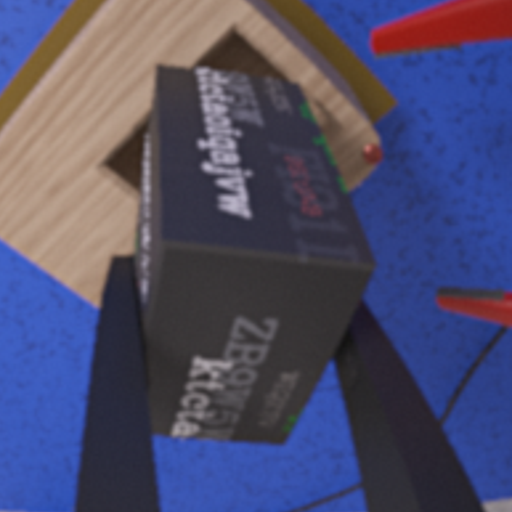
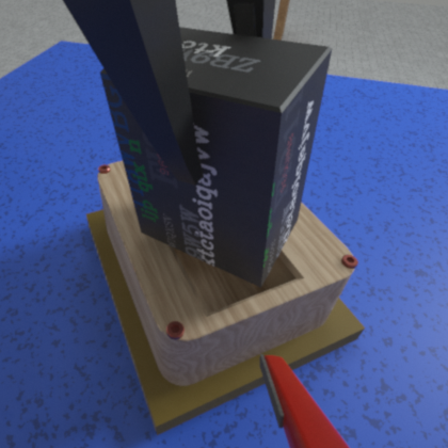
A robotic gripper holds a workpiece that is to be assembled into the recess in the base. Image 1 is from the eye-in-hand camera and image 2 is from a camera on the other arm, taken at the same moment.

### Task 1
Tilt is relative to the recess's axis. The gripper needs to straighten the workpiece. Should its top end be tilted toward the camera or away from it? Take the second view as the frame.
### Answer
away
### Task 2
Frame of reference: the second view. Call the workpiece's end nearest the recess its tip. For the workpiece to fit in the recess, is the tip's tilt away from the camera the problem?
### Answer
Yes
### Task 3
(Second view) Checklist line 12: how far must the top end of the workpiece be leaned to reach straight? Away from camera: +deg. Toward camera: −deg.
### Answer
3°
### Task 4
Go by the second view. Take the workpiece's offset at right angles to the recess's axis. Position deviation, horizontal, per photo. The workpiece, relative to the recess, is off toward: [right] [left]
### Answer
Left
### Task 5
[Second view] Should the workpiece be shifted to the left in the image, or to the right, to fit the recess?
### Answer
It should be shifted to the right.
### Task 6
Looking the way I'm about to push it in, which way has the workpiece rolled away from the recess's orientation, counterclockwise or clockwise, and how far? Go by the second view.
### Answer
Counterclockwise, 34°.
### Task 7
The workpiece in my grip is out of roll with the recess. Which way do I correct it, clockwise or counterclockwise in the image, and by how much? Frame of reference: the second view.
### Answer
Clockwise, by 34°.
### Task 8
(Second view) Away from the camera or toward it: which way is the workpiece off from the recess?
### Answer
away
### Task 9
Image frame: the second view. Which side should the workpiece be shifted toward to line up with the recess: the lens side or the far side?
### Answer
the lens side
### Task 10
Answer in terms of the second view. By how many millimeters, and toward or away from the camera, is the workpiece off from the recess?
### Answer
2.2 mm away from the camera.
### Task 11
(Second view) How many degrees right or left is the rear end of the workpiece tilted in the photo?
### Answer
5° left.
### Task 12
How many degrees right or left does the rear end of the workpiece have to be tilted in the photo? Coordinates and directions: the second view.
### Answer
5° right.
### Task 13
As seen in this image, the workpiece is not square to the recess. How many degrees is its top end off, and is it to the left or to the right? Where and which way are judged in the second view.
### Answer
5 degrees, to the left
